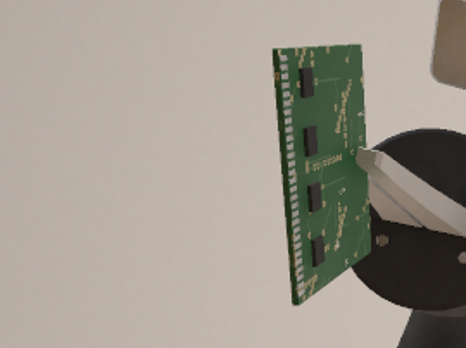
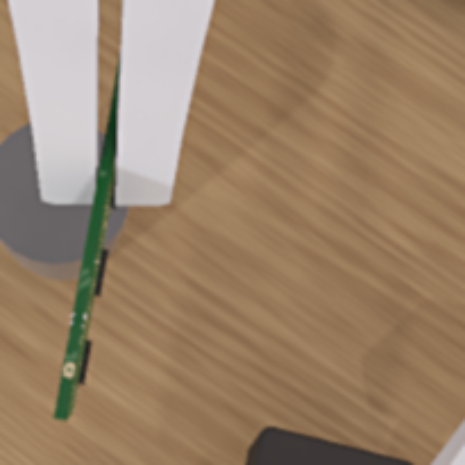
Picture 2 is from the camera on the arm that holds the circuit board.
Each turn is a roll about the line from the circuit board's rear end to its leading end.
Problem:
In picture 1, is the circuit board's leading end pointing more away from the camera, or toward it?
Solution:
Toward

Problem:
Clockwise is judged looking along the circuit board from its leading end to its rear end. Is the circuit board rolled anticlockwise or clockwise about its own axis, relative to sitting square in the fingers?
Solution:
Anticlockwise

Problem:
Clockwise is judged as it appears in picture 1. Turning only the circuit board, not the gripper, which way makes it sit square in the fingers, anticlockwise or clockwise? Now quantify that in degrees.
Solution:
9° clockwise

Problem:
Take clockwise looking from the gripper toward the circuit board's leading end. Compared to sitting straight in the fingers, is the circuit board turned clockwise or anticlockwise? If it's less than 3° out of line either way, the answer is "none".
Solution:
Clockwise

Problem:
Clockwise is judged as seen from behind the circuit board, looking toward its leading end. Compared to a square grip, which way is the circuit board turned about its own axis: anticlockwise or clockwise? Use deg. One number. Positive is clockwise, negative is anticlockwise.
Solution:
9

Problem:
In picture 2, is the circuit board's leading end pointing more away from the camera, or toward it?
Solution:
Away
